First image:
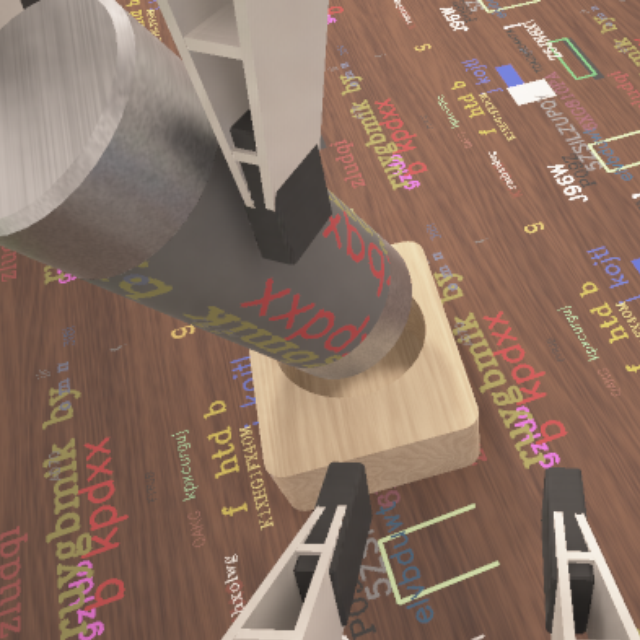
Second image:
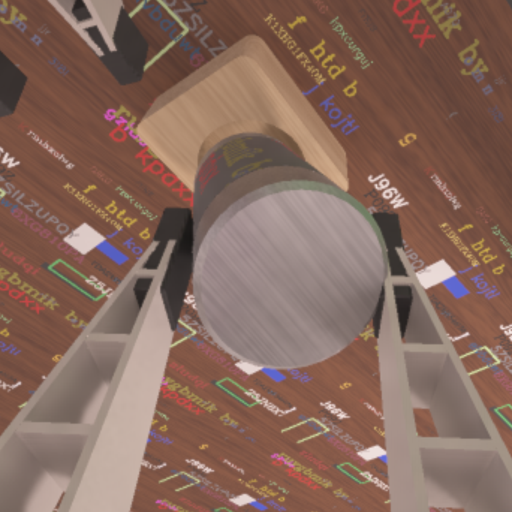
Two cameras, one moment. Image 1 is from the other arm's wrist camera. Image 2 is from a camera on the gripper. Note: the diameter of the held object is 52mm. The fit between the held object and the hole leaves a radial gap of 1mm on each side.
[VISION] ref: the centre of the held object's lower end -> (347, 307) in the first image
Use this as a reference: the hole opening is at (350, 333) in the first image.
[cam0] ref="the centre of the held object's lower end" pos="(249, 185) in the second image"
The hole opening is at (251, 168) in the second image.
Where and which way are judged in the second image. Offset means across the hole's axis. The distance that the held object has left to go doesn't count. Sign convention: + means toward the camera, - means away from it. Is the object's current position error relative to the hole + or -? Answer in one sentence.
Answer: The error is -.
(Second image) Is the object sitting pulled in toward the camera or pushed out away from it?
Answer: Pushed out away from the camera, 3 mm.
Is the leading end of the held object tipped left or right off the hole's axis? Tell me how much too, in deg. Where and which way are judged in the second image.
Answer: 9° left
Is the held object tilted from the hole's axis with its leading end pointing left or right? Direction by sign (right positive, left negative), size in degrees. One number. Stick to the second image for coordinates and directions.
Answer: -9
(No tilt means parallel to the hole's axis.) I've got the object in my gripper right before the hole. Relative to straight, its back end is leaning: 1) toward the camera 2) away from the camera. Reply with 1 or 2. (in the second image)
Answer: 1
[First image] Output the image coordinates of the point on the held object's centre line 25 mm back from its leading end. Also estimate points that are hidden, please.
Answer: (302, 279)
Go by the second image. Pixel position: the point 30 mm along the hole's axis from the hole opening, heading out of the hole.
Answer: (243, 205)
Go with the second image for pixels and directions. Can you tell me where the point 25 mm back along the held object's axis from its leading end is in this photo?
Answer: (255, 198)
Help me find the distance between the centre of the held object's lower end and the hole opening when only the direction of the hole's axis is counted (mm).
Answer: 11
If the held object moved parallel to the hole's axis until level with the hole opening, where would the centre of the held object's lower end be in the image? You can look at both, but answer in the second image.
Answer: (252, 173)
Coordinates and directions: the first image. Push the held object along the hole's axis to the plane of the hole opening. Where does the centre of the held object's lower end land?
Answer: (353, 327)
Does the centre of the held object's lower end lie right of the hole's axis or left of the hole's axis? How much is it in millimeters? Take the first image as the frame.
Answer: 2 mm right
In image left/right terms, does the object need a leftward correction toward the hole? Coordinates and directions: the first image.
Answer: Yes
